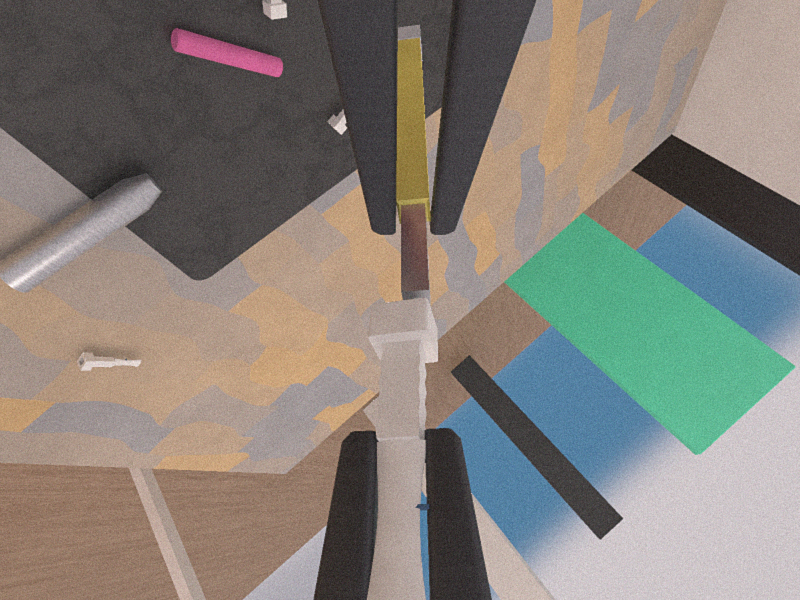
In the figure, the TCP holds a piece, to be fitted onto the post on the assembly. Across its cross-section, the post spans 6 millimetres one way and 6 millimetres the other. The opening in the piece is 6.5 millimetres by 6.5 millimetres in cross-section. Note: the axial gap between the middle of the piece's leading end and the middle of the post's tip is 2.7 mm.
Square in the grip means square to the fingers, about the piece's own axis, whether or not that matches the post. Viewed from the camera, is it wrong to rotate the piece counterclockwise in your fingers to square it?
Yes
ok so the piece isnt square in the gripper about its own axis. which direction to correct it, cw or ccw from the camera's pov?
cw
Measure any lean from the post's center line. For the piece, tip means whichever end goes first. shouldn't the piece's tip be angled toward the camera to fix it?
yes
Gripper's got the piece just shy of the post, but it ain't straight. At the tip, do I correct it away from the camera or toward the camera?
Toward
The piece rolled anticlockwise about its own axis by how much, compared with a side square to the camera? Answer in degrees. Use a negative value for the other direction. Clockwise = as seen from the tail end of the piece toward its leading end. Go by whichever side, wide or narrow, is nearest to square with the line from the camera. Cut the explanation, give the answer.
+15
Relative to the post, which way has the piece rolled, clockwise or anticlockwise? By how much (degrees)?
anticlockwise, 8 deg
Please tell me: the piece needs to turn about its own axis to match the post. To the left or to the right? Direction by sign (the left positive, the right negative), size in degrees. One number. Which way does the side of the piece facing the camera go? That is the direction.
-8
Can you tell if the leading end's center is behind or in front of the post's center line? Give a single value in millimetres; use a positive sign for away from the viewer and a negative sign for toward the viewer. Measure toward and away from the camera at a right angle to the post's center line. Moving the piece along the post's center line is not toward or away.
+3.2
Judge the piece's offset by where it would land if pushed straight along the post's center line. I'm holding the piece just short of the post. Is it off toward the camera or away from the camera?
It's off away from the camera.
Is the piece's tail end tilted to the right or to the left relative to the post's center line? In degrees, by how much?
left, 2 deg
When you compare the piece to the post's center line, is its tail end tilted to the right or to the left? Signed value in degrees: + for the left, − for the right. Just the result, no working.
+2
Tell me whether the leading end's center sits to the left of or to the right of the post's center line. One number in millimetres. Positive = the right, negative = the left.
-2.5
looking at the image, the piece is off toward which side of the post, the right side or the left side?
the left side
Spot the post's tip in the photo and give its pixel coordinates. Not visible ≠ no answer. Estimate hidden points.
(416, 298)
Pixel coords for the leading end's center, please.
(405, 317)
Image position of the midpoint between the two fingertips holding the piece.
(401, 434)
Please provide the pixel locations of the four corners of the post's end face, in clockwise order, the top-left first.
(401, 291), (429, 289), (430, 305), (404, 307)
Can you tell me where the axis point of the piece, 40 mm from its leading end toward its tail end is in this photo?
(398, 512)
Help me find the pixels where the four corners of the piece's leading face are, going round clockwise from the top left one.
(370, 303), (427, 296), (438, 329), (385, 335)
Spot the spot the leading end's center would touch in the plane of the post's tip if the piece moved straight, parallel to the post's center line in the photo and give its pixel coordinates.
(405, 307)
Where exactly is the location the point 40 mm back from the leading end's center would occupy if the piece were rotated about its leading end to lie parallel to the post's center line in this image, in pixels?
(407, 516)
